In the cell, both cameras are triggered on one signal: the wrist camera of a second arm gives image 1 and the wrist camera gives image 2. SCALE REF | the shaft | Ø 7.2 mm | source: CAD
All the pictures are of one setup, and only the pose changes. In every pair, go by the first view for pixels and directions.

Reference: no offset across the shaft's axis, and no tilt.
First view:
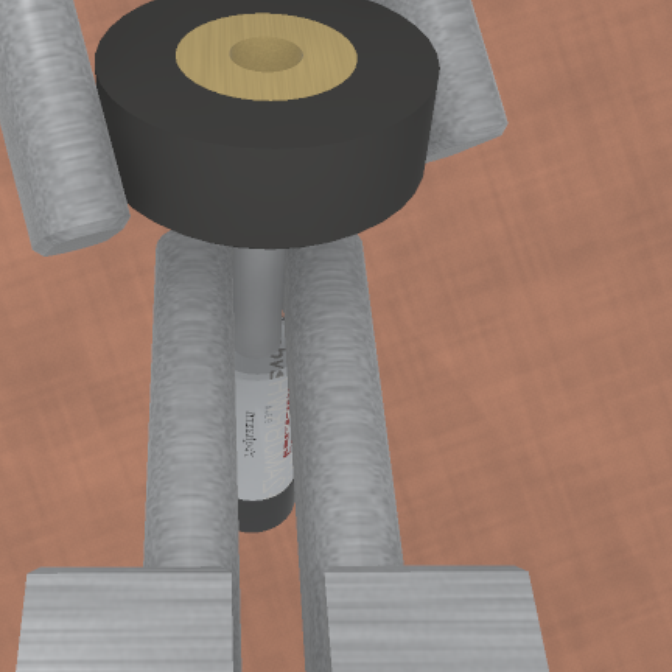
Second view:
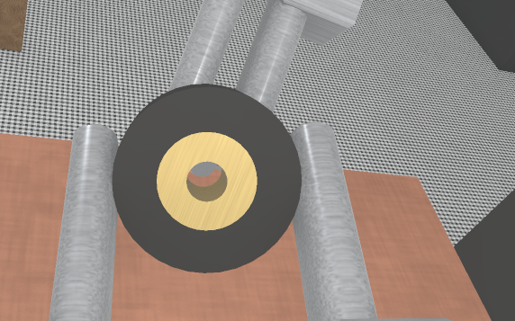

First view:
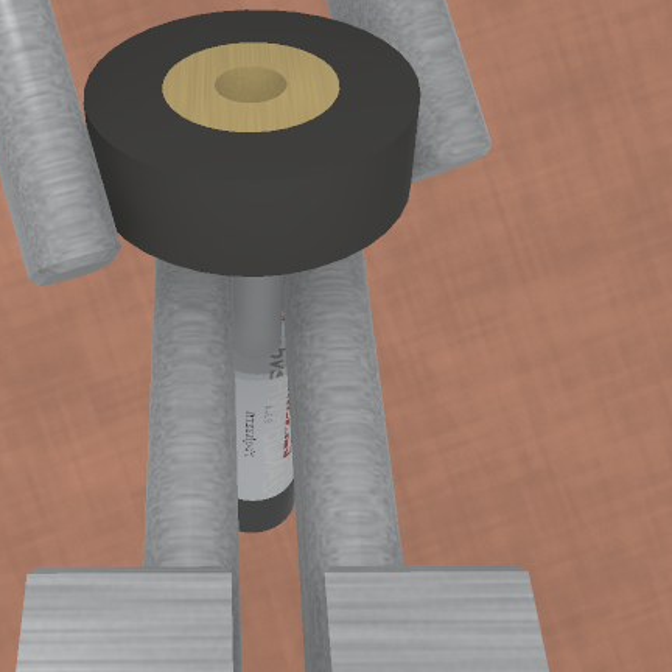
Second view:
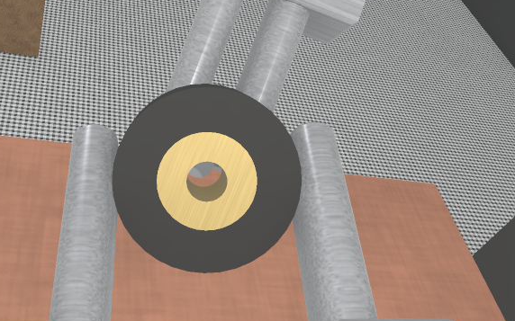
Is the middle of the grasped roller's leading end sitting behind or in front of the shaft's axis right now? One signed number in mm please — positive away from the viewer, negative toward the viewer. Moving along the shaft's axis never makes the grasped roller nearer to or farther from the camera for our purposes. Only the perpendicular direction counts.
0.2

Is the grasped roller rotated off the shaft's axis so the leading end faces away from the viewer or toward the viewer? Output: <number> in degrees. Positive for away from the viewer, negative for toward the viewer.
0

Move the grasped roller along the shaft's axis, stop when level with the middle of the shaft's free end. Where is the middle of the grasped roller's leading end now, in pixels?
(250, 200)

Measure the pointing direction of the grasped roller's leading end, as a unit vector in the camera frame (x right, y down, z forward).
[0.03, 0.80, 0.60]

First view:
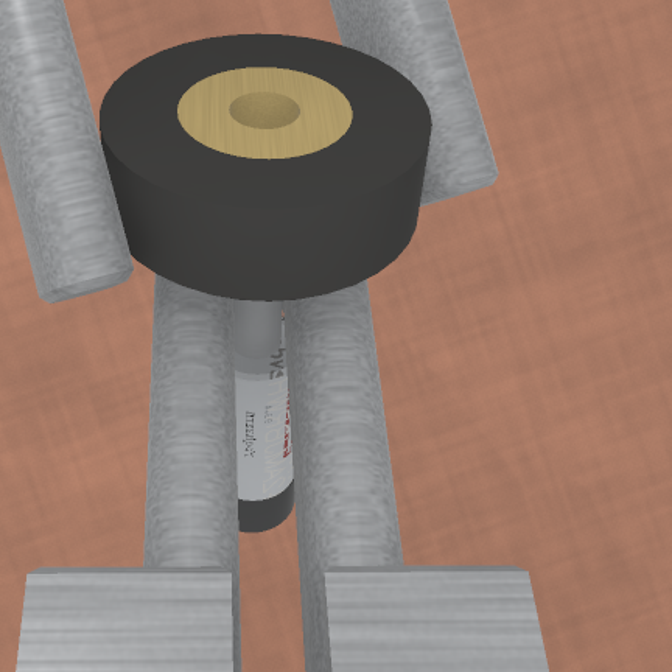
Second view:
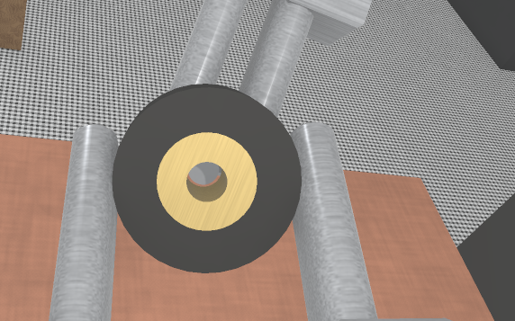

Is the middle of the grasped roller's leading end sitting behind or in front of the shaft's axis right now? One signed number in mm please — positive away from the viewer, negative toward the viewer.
-0.2

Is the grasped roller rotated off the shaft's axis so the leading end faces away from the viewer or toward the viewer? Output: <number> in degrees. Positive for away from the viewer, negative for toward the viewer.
0

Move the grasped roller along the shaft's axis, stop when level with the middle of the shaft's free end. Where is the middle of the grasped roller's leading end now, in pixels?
(261, 202)

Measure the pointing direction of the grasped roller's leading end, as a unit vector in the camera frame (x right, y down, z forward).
[0.00, 0.80, 0.60]

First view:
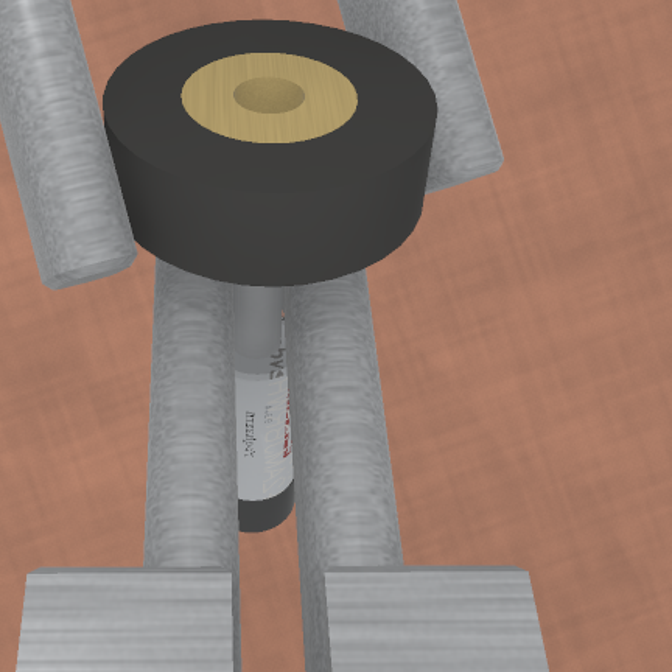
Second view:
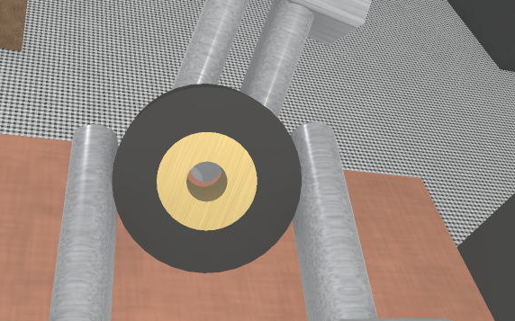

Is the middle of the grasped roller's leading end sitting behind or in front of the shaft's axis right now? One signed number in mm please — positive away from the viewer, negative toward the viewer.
0.2

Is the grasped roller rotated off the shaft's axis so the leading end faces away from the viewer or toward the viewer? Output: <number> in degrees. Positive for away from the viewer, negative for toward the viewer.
0

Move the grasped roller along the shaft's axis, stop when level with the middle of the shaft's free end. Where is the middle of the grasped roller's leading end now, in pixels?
(265, 200)

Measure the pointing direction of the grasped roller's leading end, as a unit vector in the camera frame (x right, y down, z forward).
[0.00, 0.80, 0.60]
